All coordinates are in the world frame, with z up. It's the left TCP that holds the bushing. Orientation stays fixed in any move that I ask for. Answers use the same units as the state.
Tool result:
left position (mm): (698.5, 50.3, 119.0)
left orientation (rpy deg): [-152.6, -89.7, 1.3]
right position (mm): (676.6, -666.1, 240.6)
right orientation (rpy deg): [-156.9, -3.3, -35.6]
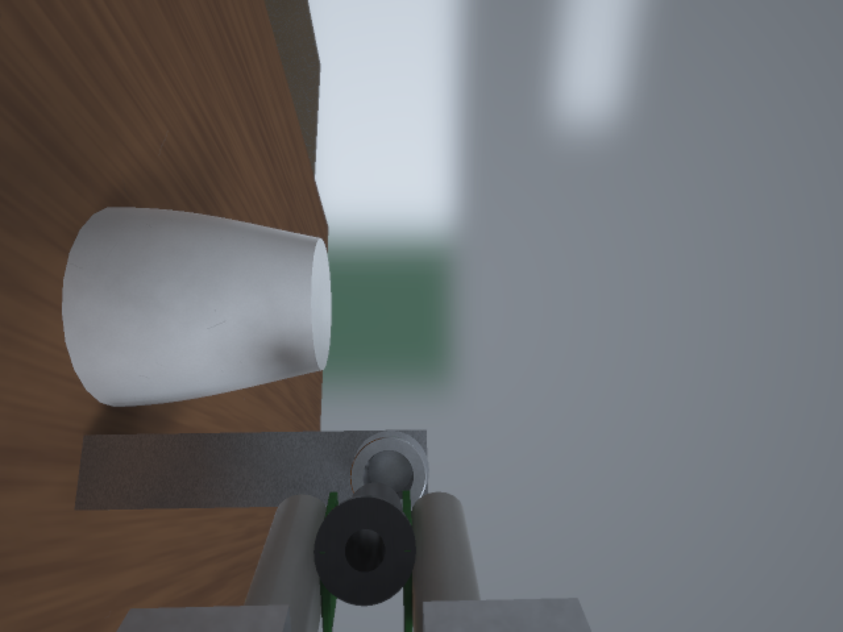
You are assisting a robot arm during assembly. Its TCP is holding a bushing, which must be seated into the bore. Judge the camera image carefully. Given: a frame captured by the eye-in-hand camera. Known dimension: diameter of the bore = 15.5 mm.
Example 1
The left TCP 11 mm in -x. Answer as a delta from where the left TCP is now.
(-11.0, 0.0, 0.0)
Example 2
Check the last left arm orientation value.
[-152.6, -89.7, 1.3]
